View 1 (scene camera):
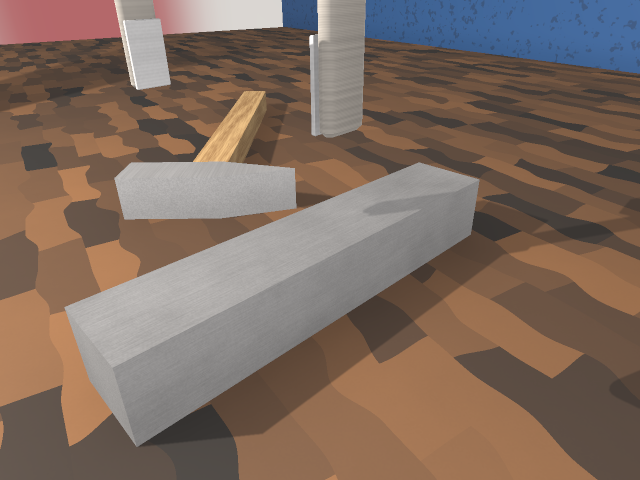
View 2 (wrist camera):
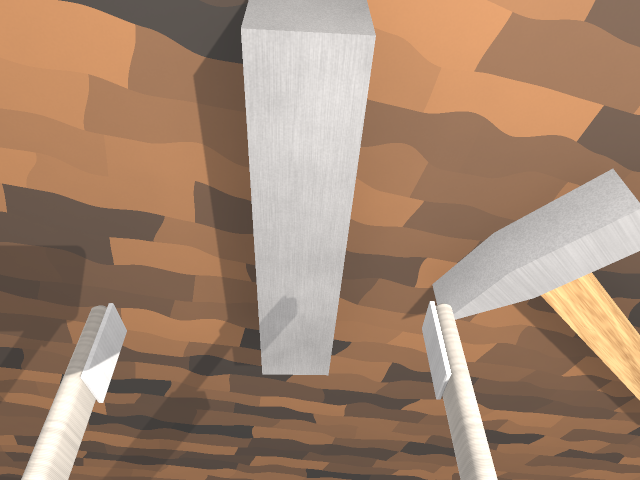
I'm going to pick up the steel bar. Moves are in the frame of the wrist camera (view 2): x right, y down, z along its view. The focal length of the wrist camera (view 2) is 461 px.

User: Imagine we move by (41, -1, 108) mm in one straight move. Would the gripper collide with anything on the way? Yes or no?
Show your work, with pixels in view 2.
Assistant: Path of the gripper's tip: (273, 315) to (377, 277)
Height above the table: 89 mm to 12 mm
After 87 mm, a finger hits the steel bar at (272, 292).
Answer: Yes

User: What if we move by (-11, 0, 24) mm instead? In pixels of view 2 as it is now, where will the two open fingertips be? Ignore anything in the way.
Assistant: (118, 304) and (372, 302)

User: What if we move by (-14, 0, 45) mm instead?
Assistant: (134, 295) and (356, 294)
